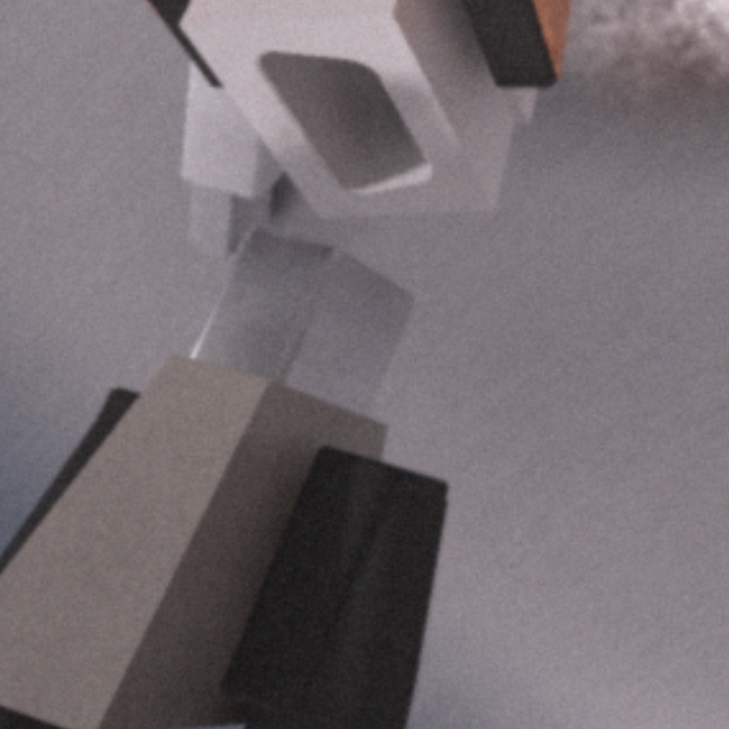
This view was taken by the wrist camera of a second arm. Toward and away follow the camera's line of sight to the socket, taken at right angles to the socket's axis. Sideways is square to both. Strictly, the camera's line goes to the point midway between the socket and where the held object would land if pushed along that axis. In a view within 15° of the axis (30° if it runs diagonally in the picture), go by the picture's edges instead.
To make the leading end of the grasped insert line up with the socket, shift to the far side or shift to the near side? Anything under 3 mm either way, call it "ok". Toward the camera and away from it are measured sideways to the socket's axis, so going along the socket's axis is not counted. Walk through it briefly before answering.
Tip at [343, 265], socket at [351, 126]
Gap along the axis ≈ 17.5 mm
Pushed straight in, it lands at [386, 125]
Its miss has a component of 9.2 px to the near side
Scale that way ≈ 5.09 px/mm
Offset = 9.2 / 5.09 = 1.8 mm
=> ok

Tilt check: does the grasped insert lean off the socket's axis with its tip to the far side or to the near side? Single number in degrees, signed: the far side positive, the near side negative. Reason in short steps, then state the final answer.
If it were straight, the grasped insert would be seen about 62° from end-on
It's seen about 82° from end-on
Its back end leans 82 - 62 = 20° to the far side, so its tip points to the near side
=> -20

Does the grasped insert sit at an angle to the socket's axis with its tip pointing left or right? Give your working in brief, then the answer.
Tip at [343, 265]
30 mm back along its center line: [206, 582]
If it were straight, that would be at [248, 578]
The difference has a component of 39.1 px left
At about 12.14 px/mm, that's 39.1 / 12.14 = 3.2 mm
Its back end leans asin(3.2 / 30) = 6° that way, so its tip points right
=> right
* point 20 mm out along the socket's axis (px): [298, 288]
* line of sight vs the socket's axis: 57 deg
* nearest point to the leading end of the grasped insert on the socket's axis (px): [305, 266]
